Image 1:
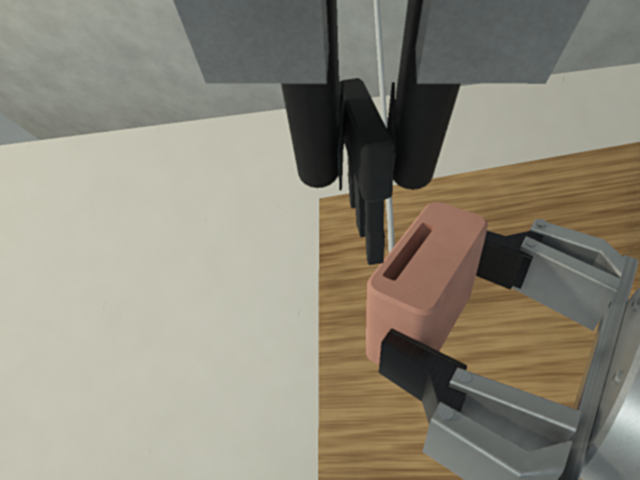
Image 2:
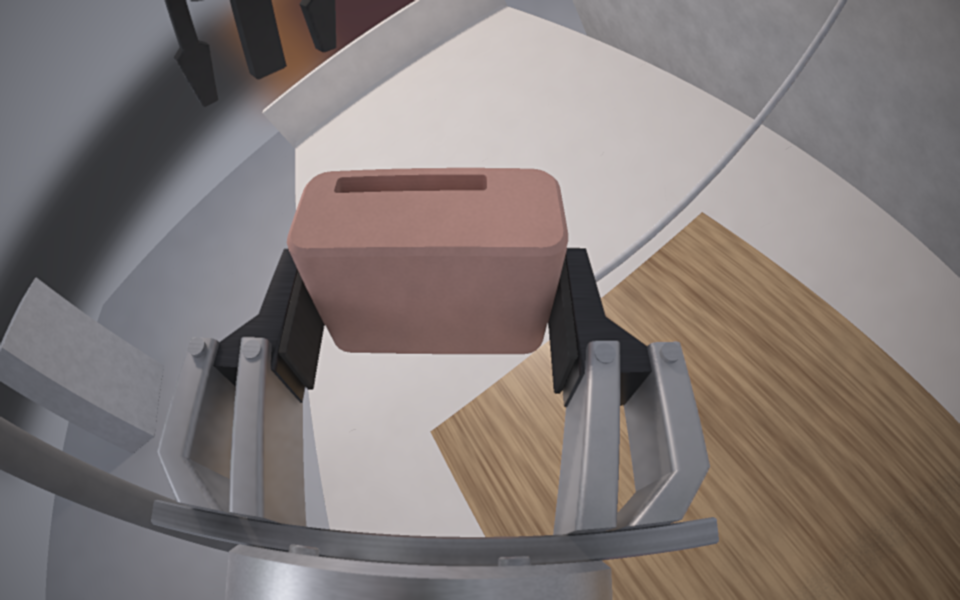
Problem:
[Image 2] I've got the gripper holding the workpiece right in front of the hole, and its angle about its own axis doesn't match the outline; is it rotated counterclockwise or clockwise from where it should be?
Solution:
It's rotated 42° counterclockwise from where it should be.

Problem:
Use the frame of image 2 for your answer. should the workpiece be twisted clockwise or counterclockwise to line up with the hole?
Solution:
clockwise

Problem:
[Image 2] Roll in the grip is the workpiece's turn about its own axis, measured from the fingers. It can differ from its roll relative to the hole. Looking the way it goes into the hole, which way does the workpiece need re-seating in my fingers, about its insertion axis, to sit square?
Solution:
Clockwise

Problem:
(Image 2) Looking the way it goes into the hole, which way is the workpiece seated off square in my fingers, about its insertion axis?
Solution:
Counterclockwise

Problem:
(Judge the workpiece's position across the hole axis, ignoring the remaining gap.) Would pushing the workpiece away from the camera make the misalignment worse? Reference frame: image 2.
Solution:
Yes

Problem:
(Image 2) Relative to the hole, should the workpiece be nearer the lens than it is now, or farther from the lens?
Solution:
Nearer

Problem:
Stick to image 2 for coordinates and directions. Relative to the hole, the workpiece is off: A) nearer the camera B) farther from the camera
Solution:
B

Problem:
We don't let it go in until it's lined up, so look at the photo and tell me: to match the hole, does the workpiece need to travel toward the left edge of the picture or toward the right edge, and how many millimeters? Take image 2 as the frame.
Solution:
Toward the right edge, 24.6 mm

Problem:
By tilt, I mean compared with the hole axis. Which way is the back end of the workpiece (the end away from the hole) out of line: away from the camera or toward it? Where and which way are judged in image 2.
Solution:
Away from the camera
